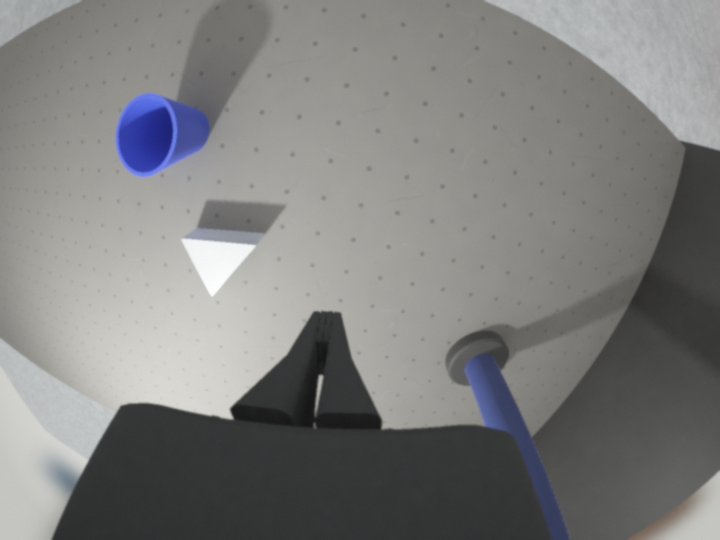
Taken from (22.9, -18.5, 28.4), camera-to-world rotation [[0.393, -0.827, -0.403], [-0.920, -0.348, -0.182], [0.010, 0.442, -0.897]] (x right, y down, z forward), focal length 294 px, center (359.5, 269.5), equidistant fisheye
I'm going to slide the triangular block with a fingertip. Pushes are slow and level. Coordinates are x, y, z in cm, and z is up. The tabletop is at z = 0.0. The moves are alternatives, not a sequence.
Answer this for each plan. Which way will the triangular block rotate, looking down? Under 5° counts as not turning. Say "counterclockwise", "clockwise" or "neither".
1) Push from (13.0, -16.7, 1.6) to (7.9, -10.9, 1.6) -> neither
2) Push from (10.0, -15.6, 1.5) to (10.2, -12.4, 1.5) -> counterclockwise
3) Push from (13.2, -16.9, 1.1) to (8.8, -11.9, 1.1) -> neither
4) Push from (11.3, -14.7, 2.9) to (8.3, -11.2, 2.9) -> neither
